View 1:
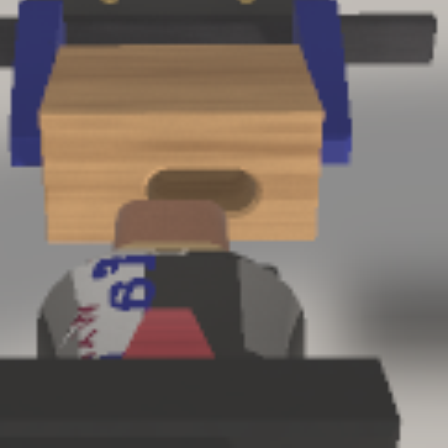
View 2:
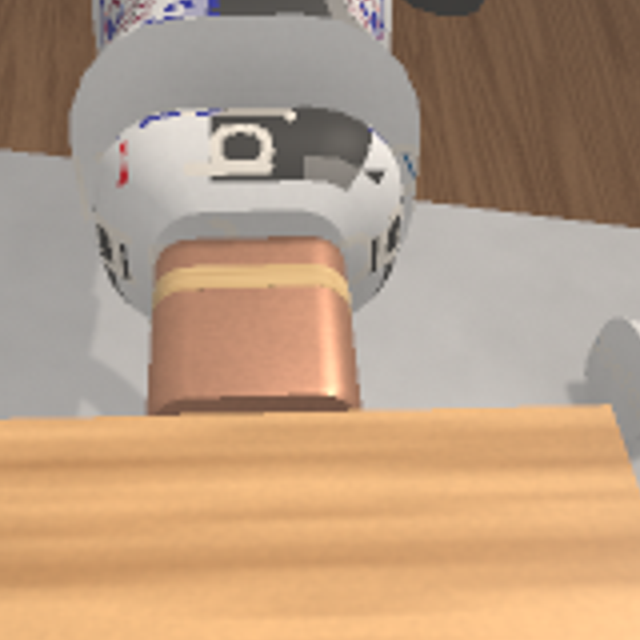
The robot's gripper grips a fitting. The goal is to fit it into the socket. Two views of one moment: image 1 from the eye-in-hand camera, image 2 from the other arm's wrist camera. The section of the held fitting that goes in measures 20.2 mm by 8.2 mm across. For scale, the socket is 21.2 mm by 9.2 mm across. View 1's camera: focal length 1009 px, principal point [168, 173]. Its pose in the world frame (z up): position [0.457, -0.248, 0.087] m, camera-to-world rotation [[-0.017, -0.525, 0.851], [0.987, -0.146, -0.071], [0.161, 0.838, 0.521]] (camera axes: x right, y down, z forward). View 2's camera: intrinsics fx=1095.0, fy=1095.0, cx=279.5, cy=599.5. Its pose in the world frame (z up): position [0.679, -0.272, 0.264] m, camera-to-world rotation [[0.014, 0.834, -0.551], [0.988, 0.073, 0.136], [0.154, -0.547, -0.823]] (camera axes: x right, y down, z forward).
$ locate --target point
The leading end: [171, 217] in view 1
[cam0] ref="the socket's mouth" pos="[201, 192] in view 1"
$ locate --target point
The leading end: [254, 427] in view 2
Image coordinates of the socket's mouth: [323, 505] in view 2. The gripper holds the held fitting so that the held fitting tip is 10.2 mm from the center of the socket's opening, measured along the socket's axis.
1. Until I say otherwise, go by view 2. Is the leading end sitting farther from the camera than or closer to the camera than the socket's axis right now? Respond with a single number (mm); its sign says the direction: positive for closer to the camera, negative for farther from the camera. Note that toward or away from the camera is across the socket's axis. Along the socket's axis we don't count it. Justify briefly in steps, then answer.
View 2: leading end at [254, 427], socket at [323, 505]
View 1: leading end at [171, 217], socket at [201, 192]
Let g be the gap along the axis, d the offset away from view 2's camera, and s the offset to the right in view 2
s ≈ -5.8 mm
In view 2 it looks 7.6 mm out along the axis: 0.71 g - 0.7 d - 0.03 s = 7.6
In view 1 it looks 4.3 mm out along the axis: 0.45 g - 0.89 d + 0.09 s = 4.3
Solving: g = 10.2 mm, d = -0.3 mm
So: 0.3
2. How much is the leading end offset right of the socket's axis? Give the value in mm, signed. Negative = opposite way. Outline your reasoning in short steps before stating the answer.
Leading end at [254, 427], socket at [323, 505]
Gap along the axis ≈ 10.2 mm
Pushed straight in, it lands at [256, 506]
Its miss has a component of 66.7 px left
Scale that way ≈ 11.57 px/mm
Offset = 66.7 / 11.57 = 5.8 mm
So: -5.8
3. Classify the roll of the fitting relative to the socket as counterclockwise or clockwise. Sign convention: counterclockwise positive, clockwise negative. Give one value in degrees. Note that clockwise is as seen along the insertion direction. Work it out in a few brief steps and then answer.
Across its leading end, its midline runs from [152, 430] to [356, 424]
Matched to the socket, that would run from [152, 430] to [356, 425]
So it's rolled about 0°
So: 0
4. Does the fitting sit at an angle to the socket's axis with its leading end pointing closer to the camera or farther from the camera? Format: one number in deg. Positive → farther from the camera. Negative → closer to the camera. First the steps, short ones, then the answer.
Leading end at [254, 427]
50 mm back along its center line: [246, 135]
If it were straight, that would be at [247, 153]
The difference has a component of 18.4 px closer to the camera
At about 7.96 px/mm, that's 18.4 / 7.96 = 2.3 mm
Its back end leans asin(2.3 / 50) = 3° that way, so its leading end points farther from the camera
So: 3
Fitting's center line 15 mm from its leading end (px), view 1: [171, 262]
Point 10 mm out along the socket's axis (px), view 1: [202, 216]
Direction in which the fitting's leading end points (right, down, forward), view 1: [0.00, -0.47, 0.88]
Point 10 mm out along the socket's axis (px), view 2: [317, 428]
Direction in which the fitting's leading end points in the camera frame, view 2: [0.03, 0.80, -0.60]
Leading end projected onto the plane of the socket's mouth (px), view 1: [171, 193]
